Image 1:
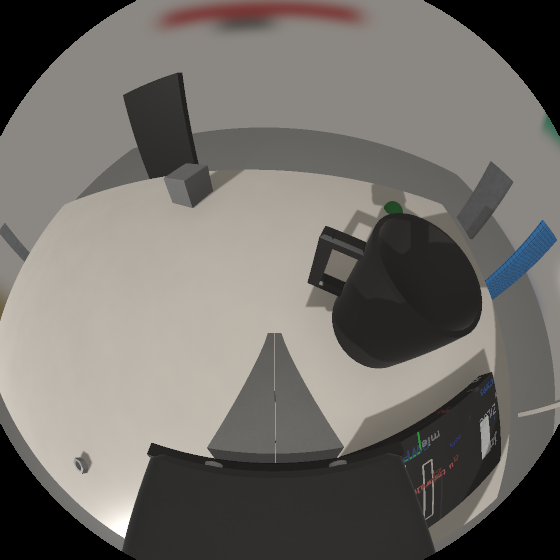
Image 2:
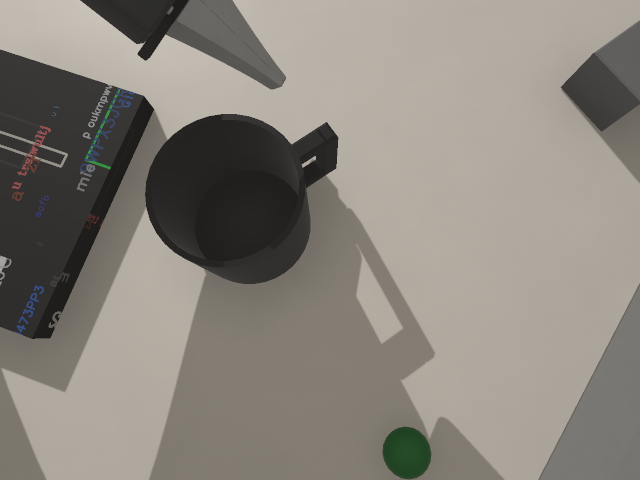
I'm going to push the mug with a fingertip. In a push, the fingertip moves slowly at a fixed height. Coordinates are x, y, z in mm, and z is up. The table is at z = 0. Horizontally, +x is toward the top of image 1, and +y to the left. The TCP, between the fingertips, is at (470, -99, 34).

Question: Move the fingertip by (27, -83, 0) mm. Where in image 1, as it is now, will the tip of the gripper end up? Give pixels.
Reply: (386, 300)

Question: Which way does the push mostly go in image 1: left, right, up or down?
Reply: right

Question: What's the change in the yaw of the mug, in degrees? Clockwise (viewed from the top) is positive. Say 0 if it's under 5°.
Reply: 0
